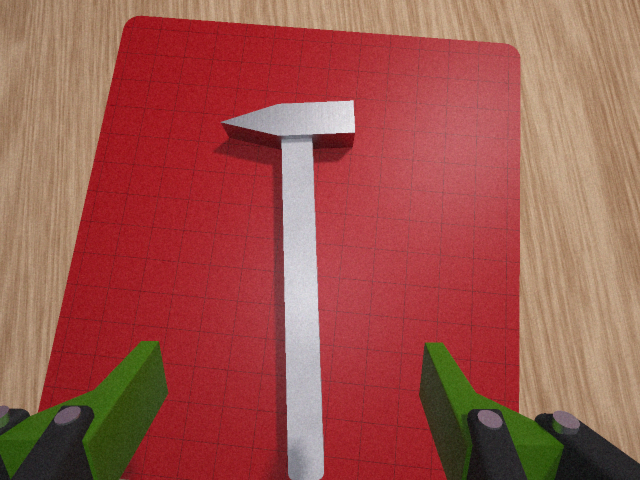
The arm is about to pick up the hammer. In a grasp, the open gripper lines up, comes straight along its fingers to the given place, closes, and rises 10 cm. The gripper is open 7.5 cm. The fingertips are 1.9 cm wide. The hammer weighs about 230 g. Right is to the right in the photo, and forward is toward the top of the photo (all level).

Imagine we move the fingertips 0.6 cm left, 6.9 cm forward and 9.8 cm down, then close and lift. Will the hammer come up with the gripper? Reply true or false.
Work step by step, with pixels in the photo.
Open fingertips: [235, 217] and [362, 217]
Their height above the table: 0.9 cm
Way in: clear.
The fingers overlap it by 1.3 cm from their tips.
Width at the pads: 1.8 cm
Once gripped, the pads press on it head-on.
Weight: about 230 g
Center of mass: [301, 148]
The pads can hold that.
Answer: true
